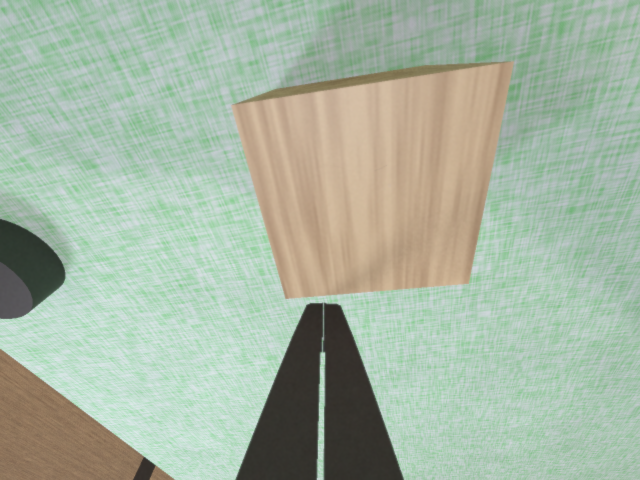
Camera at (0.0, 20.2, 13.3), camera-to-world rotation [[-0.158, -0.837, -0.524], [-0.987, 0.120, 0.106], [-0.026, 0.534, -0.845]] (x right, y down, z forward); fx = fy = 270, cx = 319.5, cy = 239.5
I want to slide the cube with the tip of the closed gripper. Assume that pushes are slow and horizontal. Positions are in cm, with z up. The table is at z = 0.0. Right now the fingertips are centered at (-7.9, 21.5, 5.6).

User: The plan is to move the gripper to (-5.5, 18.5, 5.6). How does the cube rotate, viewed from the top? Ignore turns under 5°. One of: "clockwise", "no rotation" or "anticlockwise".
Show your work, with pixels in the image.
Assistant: The push goes from (323, 307) to (400, 250).
In the image, it goes mostly right.
The center of mass is at (359, 174). Projected to the push's height, it's at (367, 200).
The push's line passes below the center of mass.
Pushing right, below the center of mass, turns it counterclockwise.
Answer: anticlockwise

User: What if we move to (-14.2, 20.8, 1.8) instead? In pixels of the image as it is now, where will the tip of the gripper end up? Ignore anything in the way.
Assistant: (351, 332)

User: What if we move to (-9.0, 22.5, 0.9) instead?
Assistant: (311, 262)

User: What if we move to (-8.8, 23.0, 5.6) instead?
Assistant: (291, 325)

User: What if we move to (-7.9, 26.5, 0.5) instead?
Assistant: (240, 249)

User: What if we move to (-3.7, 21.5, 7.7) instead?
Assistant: (297, 252)

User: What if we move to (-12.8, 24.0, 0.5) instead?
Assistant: (299, 305)
